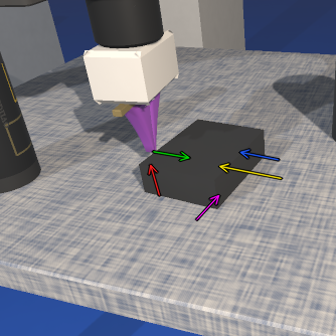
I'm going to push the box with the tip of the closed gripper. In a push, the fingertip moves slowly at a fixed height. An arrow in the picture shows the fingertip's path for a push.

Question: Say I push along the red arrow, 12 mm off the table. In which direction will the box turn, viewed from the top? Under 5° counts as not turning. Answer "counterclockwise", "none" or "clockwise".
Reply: clockwise
